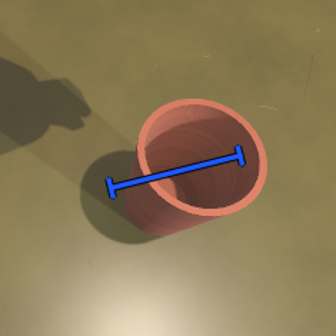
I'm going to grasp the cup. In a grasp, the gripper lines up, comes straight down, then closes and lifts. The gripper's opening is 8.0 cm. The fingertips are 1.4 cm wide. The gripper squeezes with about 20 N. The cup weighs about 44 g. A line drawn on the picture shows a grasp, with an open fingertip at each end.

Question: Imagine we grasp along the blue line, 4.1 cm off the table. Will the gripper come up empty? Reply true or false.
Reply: false
